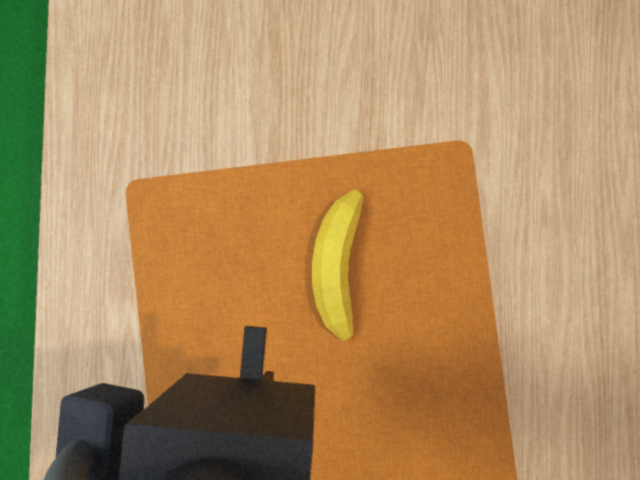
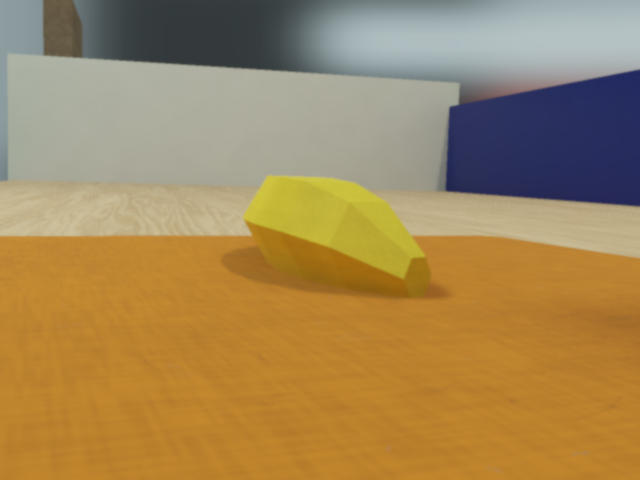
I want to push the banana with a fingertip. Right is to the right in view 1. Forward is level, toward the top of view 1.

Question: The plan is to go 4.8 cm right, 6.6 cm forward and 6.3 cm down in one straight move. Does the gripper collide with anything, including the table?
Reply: No
